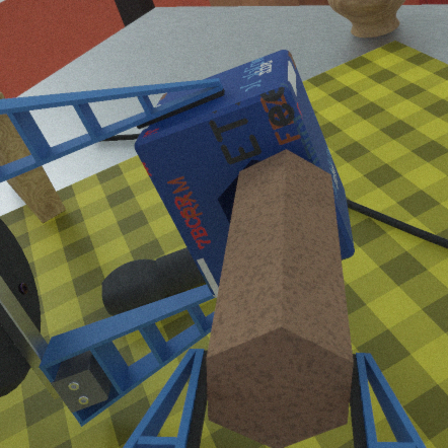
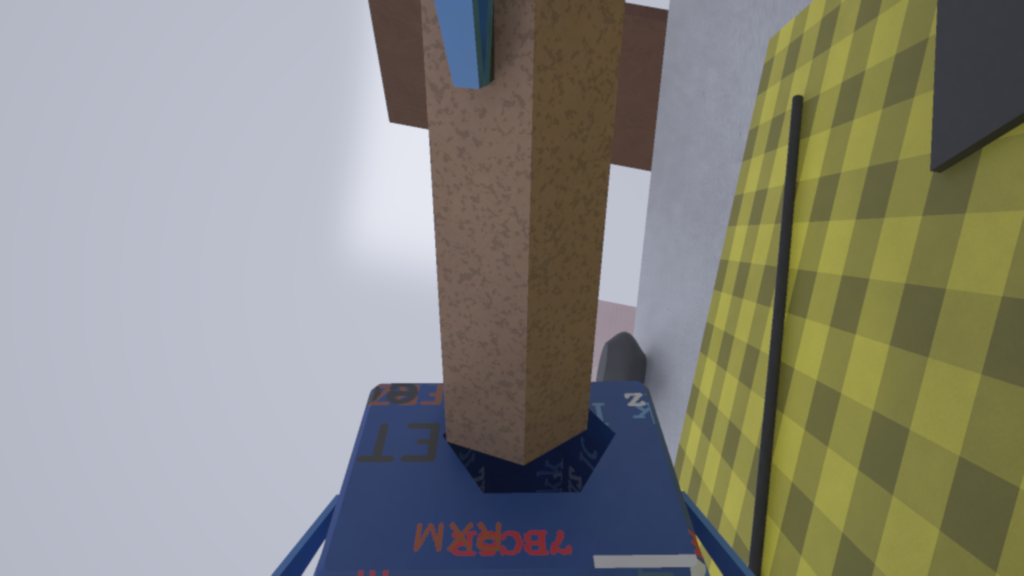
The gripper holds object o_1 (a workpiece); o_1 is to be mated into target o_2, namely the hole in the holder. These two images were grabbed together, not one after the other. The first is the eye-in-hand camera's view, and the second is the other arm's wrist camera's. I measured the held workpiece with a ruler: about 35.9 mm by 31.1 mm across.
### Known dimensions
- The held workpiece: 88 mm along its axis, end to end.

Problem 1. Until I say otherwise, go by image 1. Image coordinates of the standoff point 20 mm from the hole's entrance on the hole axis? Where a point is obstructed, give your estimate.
(271, 237)

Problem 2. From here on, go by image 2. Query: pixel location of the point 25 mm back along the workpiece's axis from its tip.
(513, 317)

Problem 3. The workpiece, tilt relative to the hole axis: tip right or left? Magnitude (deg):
1 deg left

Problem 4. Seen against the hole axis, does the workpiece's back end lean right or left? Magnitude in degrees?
1 deg right

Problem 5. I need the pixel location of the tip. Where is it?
(512, 408)

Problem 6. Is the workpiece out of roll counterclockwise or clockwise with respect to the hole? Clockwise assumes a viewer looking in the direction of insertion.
Clockwise

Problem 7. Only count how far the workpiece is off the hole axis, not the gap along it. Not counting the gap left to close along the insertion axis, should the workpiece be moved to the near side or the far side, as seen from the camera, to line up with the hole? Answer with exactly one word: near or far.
near

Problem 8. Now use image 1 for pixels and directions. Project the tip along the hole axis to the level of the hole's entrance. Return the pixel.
(284, 192)

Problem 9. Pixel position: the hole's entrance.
(273, 206)

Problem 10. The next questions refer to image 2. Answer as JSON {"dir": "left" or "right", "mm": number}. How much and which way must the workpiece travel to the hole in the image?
{"dir": "right", "mm": 3.9}

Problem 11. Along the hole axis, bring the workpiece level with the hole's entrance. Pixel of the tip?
(512, 417)

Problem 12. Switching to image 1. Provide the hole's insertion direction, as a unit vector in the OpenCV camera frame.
[0.00, -0.41, 0.91]

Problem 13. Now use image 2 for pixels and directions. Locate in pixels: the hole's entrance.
(529, 434)

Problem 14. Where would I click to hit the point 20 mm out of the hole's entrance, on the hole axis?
(530, 362)

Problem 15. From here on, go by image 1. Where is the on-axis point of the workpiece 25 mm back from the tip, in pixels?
(283, 235)

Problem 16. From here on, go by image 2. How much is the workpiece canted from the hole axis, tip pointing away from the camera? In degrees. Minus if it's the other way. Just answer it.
1

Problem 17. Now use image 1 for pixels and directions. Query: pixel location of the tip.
(284, 196)

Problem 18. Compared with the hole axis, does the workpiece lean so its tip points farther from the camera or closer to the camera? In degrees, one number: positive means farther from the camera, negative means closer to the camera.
-1

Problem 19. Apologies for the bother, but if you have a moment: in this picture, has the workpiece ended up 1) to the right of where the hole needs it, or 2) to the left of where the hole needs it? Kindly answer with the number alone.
1
